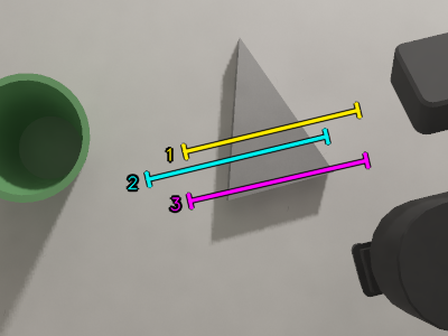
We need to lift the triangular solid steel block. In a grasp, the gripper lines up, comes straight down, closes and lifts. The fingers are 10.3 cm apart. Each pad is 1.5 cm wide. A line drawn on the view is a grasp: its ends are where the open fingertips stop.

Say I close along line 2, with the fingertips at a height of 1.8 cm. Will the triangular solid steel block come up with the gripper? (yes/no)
no
